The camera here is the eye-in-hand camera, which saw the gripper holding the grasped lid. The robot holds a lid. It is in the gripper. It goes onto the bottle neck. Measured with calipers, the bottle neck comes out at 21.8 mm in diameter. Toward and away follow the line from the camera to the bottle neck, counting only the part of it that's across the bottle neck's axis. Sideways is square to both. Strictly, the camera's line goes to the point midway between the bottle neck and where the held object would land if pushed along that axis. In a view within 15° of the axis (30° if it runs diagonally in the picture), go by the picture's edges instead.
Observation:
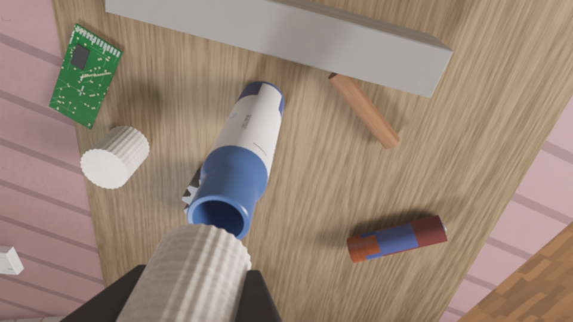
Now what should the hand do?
It's lined up and straight, so guide it straight on.
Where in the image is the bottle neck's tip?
[218, 221]
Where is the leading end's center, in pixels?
[204, 259]
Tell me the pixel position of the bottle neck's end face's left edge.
[188, 210]
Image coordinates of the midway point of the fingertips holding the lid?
[200, 275]
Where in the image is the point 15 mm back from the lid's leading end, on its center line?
[188, 302]
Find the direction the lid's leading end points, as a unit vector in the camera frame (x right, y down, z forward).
[0.08, -0.51, 0.86]
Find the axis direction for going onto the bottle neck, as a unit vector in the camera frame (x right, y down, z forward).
[0.08, -0.51, 0.86]
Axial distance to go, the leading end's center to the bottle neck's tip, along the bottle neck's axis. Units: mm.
17.4 mm
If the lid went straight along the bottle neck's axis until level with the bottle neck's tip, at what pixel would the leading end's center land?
[218, 220]
